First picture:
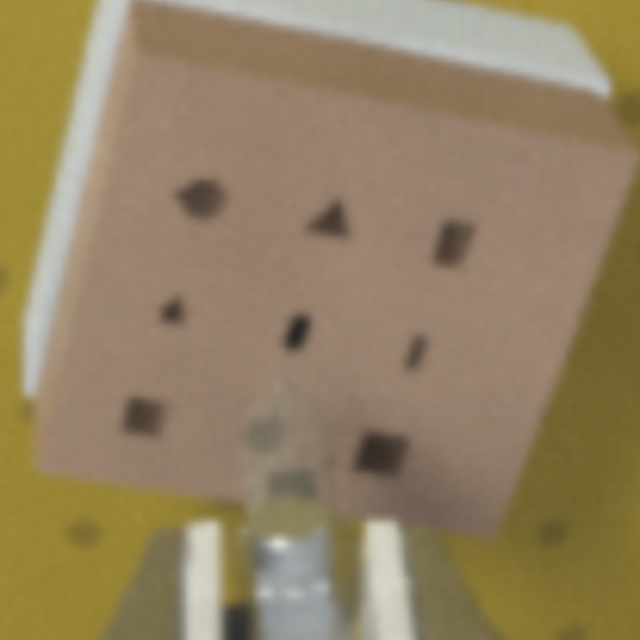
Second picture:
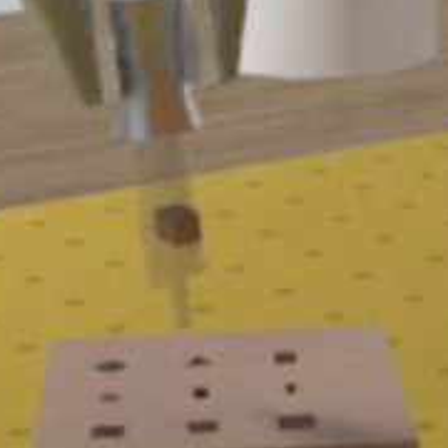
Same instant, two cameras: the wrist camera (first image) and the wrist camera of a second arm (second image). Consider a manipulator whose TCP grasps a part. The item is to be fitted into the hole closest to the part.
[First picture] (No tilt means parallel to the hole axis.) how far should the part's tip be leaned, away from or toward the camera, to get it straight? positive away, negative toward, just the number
-3°
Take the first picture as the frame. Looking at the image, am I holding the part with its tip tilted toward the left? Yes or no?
No
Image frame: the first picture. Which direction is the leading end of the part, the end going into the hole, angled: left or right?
right
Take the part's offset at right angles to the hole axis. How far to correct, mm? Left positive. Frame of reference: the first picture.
-2.3 mm
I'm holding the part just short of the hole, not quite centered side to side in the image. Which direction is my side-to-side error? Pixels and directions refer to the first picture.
Leftward.
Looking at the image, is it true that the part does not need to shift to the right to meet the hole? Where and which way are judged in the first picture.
No
